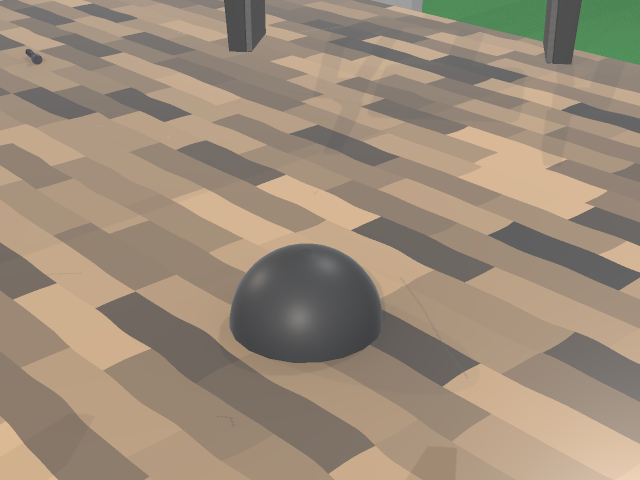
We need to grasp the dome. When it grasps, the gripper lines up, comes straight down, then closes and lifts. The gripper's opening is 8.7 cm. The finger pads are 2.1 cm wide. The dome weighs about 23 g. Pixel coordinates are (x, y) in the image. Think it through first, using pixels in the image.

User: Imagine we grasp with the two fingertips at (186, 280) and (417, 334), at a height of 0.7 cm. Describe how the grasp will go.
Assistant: Way in: clear.
The fingers overlap it by 1.9 cm from their tips.
Width at the pads: 5.0 cm
Once gripped, the pads press on it about 15° from head-on.
Weight: about 23 g
Center of mass: (306, 295), 0.4 cm horizontally from the middle of where it's gripped
The pads can hold that.
Answer: It's held firmly, and lifts cleanly.
